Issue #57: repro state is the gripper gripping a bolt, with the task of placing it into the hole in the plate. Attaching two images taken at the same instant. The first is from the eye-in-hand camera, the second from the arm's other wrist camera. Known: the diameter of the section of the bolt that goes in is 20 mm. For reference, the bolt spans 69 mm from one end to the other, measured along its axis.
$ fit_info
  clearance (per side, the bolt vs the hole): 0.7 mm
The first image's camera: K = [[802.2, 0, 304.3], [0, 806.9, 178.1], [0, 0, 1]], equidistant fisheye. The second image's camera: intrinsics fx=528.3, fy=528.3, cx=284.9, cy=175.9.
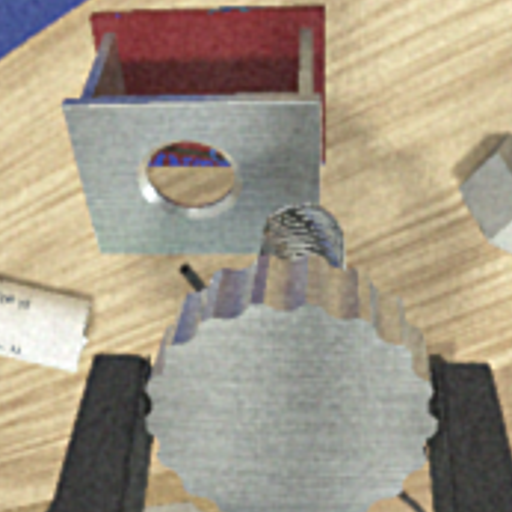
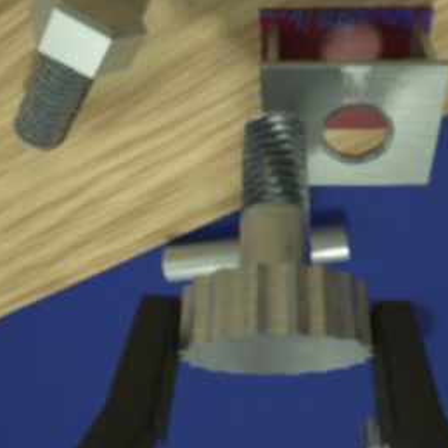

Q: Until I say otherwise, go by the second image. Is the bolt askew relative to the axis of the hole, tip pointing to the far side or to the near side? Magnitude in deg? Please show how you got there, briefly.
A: If it were straight, the bolt would be seen about 35° from end-on
It's seen about 55° from end-on
Its rear end leans 55 - 35 = 20° to the far side, so its tip points to the near side
Final answer: 20° to the near side
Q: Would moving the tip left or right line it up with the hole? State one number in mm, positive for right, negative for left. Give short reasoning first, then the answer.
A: Tip at (274, 128), hole at (356, 135)
Gap along the axis ≈ 9.6 mm
Pushed straight in, it lands at (275, 111)
Its miss has a component of 79.3 px left
Scale that way ≈ 3.04 px/mm
Offset = 79.3 / 3.04 = 26.1 mm
Final answer: 26.1
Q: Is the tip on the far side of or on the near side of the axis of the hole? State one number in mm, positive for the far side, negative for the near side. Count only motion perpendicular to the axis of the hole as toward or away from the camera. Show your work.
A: The second image: tip at (274, 128), hole at (356, 135)
The first image: tip at (302, 238), hole at (189, 180)
Let g be the gap along the axis, d the offset away from the second image's camera, and s the offset to the right in the second image
s ≈ -26.1 mm
In the second image it looks -6.3 mm out along the axis: 0.6 g + 0.8 d + 0.1 s = -6.3
In the first image it looks 8.9 mm out along the axis: 0.68 g - 0.7 d + 0.23 s = 8.9
Solving: g = 9.7 mm, d = -11.9 mm
Final answer: -11.9
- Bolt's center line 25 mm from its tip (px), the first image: (299, 292)
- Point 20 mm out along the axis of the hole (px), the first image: (179, 241)
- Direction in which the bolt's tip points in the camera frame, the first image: [0.03, -0.38, 0.92]
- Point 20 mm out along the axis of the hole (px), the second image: (362, 173)
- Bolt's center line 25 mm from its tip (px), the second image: (275, 199)
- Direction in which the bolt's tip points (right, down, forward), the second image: [-0.02, -0.86, 0.50]
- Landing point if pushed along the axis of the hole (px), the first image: (303, 210)
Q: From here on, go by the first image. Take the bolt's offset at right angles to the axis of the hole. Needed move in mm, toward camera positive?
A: 6.3 mm
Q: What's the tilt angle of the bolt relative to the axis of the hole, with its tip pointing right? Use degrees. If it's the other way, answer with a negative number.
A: 3
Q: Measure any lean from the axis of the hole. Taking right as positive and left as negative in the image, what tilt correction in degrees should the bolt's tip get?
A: -3°
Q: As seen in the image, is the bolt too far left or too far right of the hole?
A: Too far right
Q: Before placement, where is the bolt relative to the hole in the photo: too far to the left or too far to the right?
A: It's too far to the right.
